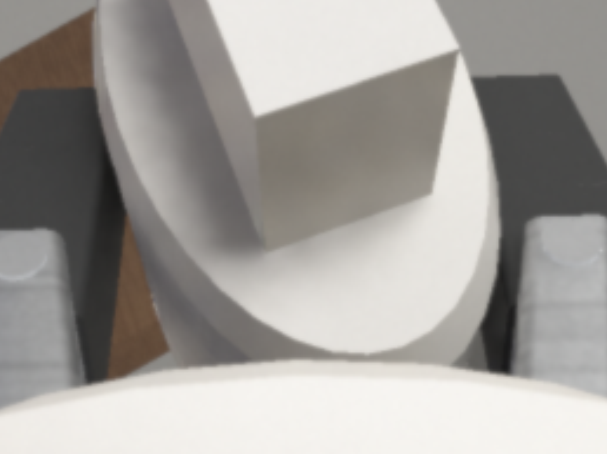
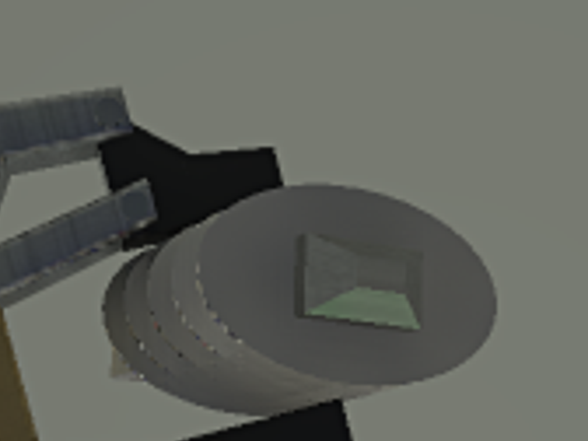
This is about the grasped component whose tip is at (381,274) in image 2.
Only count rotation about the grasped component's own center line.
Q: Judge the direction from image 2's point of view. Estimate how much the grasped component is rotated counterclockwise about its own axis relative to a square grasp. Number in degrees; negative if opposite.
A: -19
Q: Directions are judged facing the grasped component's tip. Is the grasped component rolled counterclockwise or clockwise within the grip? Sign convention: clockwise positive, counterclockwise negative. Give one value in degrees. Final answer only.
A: 19
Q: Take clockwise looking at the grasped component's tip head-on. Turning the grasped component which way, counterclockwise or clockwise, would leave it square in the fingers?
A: counterclockwise
